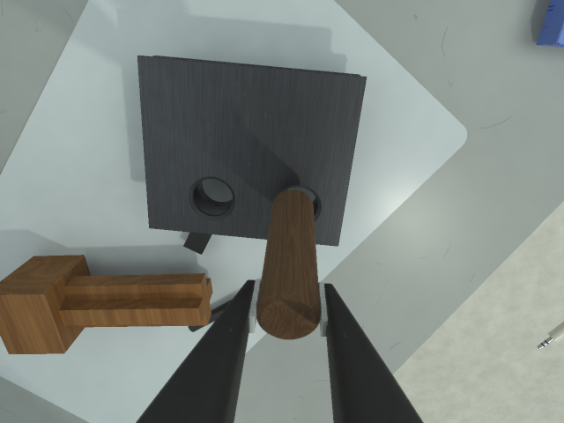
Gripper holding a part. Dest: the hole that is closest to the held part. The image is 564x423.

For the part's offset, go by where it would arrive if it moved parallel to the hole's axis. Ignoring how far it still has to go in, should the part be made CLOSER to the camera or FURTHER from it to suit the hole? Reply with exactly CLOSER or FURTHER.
FURTHER
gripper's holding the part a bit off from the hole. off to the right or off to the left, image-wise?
to the left
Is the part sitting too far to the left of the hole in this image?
Yes
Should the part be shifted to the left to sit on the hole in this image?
No
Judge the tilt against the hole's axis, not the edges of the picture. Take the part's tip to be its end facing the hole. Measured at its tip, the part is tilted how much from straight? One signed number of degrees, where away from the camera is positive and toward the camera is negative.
-5°
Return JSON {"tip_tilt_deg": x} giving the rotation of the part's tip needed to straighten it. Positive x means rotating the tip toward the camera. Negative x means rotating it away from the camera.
{"tip_tilt_deg": -5}
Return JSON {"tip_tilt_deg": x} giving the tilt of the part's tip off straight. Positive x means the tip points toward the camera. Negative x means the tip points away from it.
{"tip_tilt_deg": 5}
